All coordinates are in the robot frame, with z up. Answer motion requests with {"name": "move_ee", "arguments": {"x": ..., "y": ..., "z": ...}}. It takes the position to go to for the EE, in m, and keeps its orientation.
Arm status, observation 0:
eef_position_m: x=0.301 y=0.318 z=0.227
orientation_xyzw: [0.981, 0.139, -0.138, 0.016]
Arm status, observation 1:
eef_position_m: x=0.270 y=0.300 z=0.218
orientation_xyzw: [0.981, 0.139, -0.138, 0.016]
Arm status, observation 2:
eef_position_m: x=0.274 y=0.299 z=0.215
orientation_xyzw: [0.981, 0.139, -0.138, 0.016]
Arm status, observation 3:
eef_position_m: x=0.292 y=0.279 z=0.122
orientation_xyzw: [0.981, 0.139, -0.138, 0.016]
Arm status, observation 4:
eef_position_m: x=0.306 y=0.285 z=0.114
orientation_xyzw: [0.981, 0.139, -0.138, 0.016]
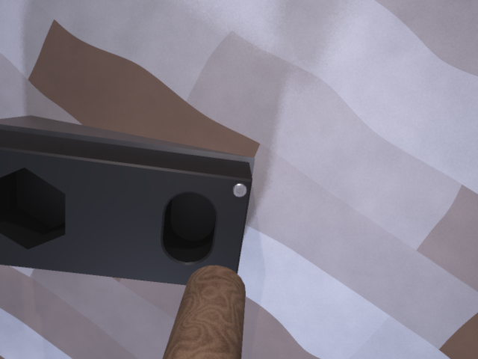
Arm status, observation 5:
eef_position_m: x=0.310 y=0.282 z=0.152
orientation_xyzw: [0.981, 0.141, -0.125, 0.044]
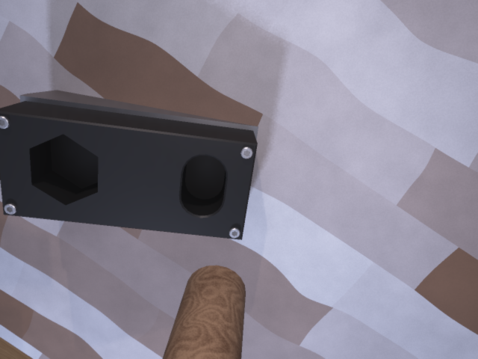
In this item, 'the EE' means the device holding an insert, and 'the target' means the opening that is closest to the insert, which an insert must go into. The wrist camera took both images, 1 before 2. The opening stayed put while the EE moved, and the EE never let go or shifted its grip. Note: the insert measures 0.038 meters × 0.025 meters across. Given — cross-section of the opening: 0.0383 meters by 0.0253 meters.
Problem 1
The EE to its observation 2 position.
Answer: {"name": "move_ee", "arguments": {"x": 0.274, "y": 0.299, "z": 0.215}}
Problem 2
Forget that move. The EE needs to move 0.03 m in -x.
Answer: {"name": "move_ee", "arguments": {"x": 0.280, "y": 0.282, "z": 0.152}}
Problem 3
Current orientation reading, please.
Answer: [0.981, 0.141, -0.125, 0.044]
